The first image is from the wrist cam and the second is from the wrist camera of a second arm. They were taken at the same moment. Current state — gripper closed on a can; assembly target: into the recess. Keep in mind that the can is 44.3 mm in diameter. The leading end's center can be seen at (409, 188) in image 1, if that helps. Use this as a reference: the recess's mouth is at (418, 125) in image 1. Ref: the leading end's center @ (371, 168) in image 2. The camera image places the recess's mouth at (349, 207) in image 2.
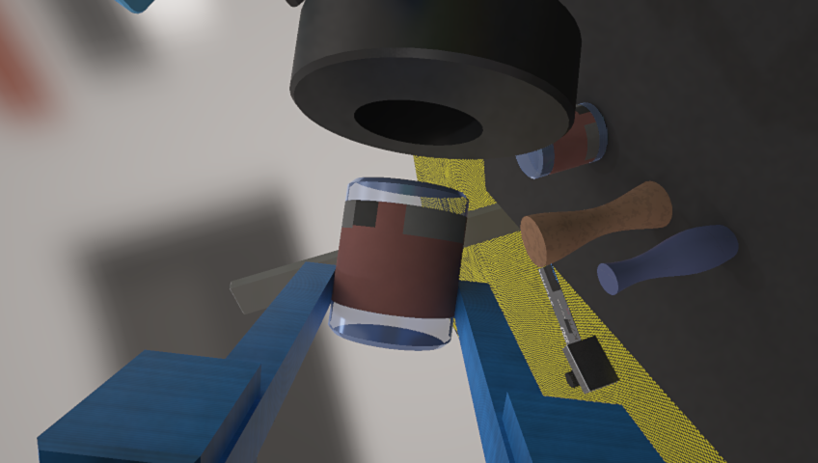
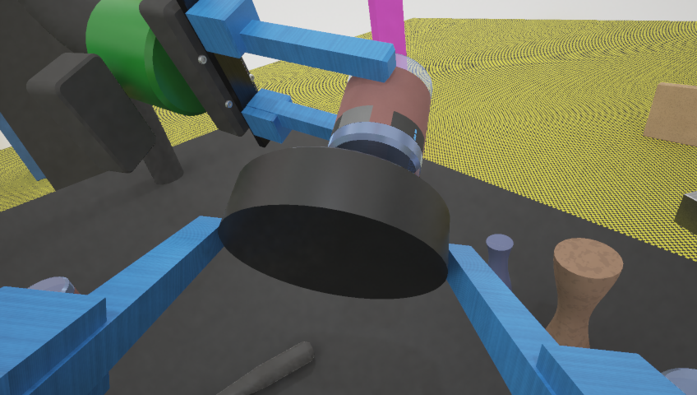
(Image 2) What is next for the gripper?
Swing the can's tail end 2° to the left, pivoting on its leading end. Move the can 6.5 mm to the left and 2.0 mm further from the camera. Then slide it straight in.
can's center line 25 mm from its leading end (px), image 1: (399, 256)
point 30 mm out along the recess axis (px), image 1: (407, 209)
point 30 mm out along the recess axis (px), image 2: (360, 153)
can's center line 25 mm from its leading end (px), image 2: (381, 126)
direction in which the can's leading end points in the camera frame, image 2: [-0.21, 0.85, -0.47]
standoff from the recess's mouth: 21.3 mm
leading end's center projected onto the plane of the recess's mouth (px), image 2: (364, 208)
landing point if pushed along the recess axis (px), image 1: (416, 131)

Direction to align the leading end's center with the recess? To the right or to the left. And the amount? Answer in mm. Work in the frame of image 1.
0.5 mm right

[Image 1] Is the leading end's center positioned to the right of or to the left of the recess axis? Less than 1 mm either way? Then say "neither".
neither
